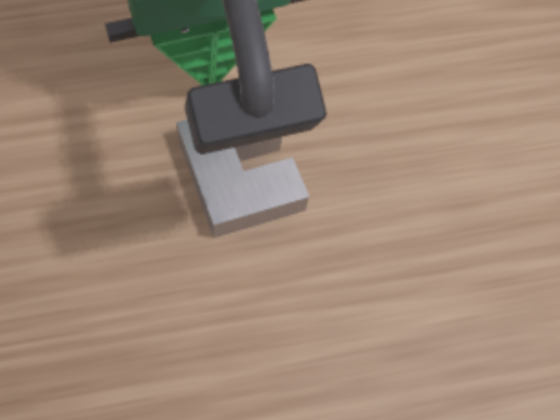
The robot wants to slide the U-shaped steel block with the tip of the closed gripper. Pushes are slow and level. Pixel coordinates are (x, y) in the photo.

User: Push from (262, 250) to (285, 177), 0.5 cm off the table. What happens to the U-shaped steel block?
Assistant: It slides, and turns counterclockwise by about 25° (seen from above).

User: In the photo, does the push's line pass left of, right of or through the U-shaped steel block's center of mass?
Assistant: Right of it

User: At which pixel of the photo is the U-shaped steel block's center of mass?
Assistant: (237, 167)

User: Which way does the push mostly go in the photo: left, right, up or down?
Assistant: up
